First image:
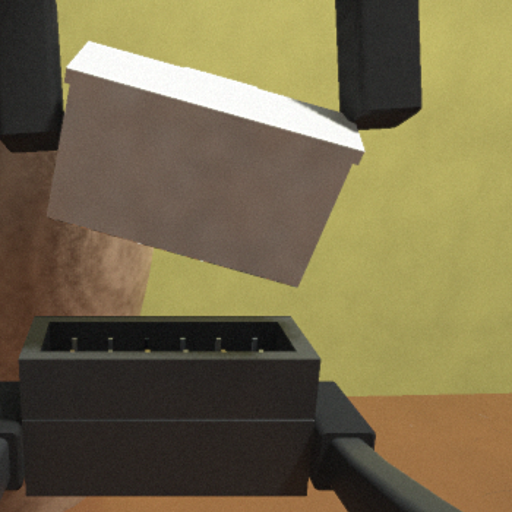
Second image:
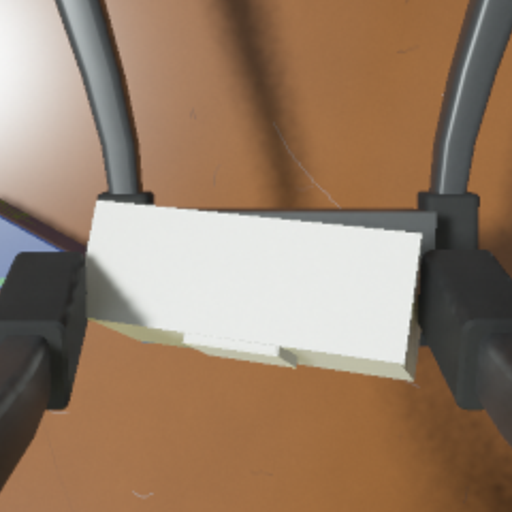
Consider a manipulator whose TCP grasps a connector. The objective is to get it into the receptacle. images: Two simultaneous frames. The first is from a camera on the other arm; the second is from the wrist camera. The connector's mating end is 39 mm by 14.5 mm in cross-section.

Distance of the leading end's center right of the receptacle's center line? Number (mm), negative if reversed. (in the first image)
+1.3
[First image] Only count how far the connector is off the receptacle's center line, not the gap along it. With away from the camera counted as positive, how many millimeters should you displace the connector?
-2.7 mm
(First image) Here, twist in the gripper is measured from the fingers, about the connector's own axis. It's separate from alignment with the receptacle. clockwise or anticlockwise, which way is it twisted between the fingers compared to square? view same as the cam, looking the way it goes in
clockwise
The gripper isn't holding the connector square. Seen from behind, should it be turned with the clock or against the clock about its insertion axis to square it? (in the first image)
It should be turned against the clock.
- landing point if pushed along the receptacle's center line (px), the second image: (277, 295)
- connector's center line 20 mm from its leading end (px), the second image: (245, 280)
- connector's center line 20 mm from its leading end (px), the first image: (213, 108)
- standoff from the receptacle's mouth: 16.4 mm
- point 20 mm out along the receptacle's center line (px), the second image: (290, 292)
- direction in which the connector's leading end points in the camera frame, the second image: [0.29, 0.24, 0.93]
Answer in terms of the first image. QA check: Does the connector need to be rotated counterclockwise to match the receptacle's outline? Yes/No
Yes
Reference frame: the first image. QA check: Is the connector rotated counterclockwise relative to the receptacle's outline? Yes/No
No
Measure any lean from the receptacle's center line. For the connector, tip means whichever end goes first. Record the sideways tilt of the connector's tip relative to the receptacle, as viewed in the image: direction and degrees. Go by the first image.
Left, 14°
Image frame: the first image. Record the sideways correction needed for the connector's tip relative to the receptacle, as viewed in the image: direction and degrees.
Right, 14°
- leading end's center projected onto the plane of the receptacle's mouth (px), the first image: (173, 330)
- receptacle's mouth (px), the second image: (286, 278)
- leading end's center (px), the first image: (176, 232)
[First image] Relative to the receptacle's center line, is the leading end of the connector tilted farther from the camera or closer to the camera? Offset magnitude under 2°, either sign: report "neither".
farther
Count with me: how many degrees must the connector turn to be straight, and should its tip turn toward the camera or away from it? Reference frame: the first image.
16 degrees, toward the camera.
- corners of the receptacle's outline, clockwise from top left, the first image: (49, 321), (277, 321), (297, 351), (40, 351)
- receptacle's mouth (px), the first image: (165, 335)
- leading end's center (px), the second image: (278, 308)
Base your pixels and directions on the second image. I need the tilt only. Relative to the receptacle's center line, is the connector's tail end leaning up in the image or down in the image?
up
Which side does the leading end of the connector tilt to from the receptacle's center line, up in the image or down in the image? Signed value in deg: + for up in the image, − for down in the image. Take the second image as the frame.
-16
